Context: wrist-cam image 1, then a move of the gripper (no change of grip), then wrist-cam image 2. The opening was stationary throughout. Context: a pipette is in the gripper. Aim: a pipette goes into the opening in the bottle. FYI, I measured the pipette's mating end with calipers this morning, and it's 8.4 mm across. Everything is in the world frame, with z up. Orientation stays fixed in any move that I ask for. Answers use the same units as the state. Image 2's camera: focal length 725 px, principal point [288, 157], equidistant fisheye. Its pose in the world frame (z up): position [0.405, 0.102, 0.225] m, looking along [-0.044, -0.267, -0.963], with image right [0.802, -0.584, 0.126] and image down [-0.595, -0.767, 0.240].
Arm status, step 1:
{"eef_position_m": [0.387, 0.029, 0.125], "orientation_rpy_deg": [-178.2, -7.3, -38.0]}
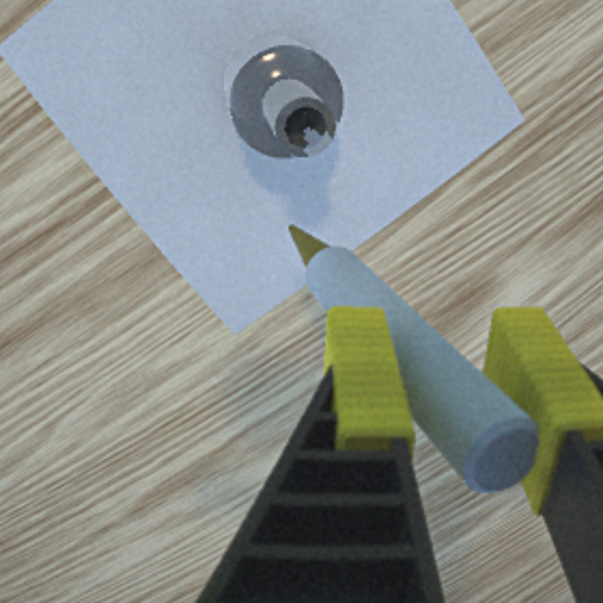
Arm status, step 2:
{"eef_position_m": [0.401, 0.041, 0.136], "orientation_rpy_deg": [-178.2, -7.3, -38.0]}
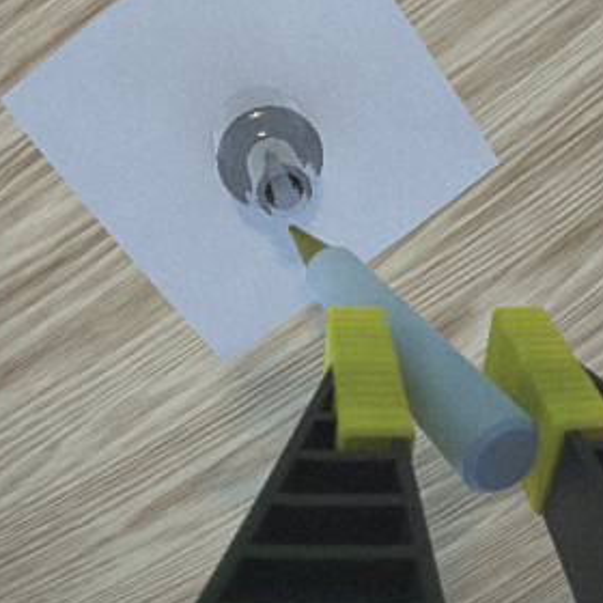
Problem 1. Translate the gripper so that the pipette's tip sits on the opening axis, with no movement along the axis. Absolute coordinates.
[0.404, 0.045, 0.136]
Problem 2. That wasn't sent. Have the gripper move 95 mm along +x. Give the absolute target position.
[0.496, 0.041, 0.136]
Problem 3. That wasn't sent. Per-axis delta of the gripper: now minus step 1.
[0.014, 0.012, 0.011]
